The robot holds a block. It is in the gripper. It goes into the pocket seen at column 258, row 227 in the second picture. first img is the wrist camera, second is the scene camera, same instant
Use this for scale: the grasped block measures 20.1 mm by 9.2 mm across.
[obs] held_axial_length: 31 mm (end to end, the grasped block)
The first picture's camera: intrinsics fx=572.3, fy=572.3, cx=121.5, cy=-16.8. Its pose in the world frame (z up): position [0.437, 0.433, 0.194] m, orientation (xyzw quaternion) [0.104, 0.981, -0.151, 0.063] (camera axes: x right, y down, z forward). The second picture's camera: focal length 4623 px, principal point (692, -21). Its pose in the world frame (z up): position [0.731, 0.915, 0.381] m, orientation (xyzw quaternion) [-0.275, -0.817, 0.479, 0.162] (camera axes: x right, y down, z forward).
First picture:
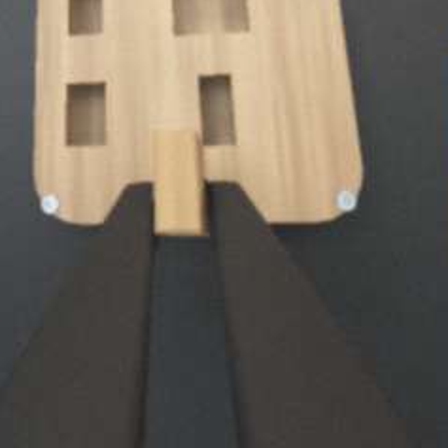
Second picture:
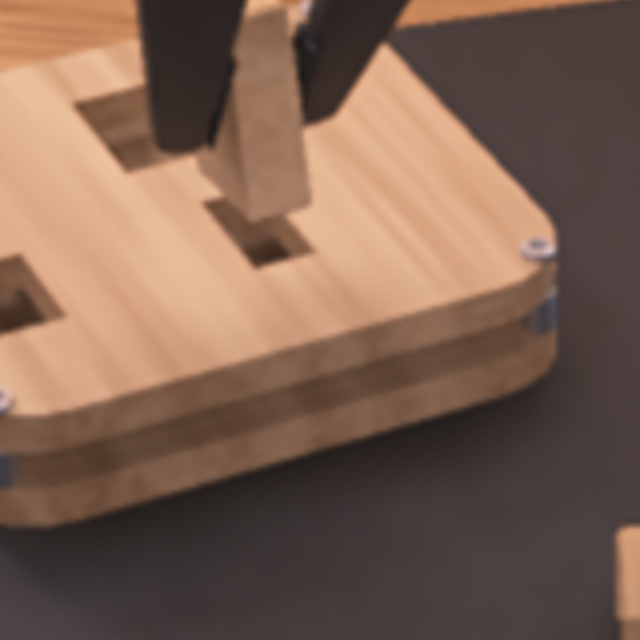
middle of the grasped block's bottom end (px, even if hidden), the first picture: (188, 192)
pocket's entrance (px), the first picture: (216, 109)
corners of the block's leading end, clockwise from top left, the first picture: (171, 154), (201, 153), (206, 232), (174, 232)
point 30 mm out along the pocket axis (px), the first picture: (216, 100)
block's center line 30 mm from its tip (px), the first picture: (176, 180)
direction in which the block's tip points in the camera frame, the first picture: [0.18, 0.41, 0.89]
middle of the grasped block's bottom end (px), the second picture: (255, 191)
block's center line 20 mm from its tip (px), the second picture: (237, 61)
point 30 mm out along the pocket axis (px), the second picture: (248, 48)
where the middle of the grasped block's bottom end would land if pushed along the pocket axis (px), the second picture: (261, 314)
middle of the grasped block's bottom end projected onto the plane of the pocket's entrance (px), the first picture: (191, 187)
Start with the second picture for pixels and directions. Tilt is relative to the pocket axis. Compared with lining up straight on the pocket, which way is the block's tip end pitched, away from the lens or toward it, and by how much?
Toward the lens, 7°
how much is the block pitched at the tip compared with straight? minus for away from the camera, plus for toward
+7°
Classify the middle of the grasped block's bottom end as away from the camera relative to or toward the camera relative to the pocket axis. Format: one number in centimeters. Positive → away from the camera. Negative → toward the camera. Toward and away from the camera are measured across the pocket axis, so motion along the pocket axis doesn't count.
-2.33
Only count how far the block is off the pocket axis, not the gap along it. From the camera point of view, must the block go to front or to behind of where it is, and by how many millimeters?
To behind, 23.3 mm
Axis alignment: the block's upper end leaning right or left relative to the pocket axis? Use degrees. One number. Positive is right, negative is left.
-4
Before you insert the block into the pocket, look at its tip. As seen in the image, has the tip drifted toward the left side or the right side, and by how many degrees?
The right side, 4 degrees
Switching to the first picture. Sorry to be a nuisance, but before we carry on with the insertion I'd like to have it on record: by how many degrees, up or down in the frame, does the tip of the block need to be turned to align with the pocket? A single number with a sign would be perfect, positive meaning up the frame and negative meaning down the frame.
+8°
